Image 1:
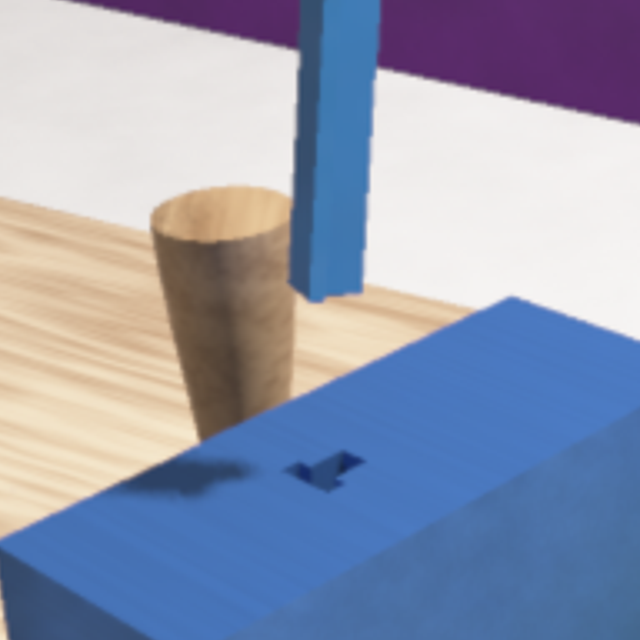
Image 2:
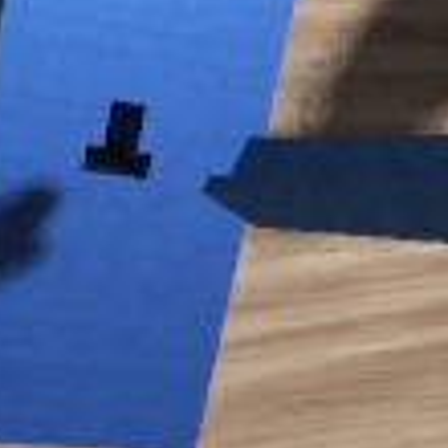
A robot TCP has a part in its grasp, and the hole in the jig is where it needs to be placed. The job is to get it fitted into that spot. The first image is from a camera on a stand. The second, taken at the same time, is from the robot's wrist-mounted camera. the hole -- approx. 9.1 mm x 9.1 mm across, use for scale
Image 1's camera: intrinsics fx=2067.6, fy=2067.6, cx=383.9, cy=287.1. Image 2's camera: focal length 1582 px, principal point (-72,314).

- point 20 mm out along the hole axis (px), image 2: (201,167)
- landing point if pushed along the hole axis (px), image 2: (137,139)
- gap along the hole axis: 26 mm
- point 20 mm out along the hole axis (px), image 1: (318,330)
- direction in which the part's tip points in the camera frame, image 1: [-0.06, 0.95, 0.30]
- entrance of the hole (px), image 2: (122,139)
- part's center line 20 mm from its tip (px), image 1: (336,137)

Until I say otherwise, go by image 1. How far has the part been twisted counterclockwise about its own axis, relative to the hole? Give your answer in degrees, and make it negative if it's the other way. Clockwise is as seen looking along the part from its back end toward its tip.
-22

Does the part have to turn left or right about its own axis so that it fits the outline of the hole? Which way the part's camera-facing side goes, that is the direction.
right

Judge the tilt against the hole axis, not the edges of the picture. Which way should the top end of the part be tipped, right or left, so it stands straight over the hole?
It should be tipped left.
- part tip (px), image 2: (244,177)
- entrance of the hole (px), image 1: (329,468)
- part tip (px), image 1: (328,292)
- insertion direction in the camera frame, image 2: [-0.33, -0.26, 0.91]
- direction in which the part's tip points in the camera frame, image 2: [-0.35, -0.10, 0.93]
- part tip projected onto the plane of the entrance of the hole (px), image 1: (342,473)

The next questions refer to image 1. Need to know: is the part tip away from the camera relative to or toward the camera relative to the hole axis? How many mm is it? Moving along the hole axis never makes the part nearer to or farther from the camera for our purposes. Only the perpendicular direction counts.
toward, 2 mm

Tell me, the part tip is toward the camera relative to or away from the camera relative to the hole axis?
toward

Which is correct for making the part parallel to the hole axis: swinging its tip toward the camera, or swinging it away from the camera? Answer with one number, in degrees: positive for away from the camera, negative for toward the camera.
+6

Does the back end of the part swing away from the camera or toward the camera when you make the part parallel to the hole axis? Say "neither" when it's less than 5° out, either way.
toward
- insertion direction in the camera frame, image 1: [0.06, 0.91, 0.41]
